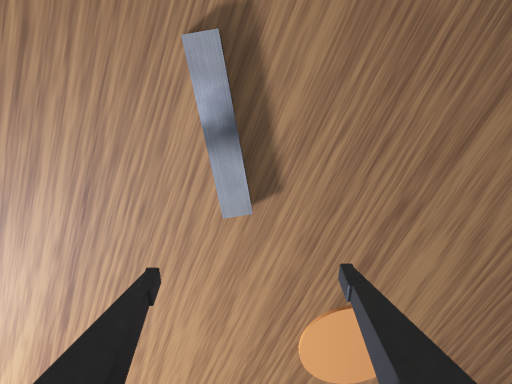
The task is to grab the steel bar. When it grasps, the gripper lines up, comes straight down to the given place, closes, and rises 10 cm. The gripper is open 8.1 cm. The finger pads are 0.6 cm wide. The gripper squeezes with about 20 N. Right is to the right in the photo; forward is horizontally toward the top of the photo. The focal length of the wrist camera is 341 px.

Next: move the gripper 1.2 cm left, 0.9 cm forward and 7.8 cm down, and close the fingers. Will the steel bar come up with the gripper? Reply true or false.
false

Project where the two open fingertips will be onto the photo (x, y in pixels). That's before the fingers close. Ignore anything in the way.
(168, 187) and (293, 185)
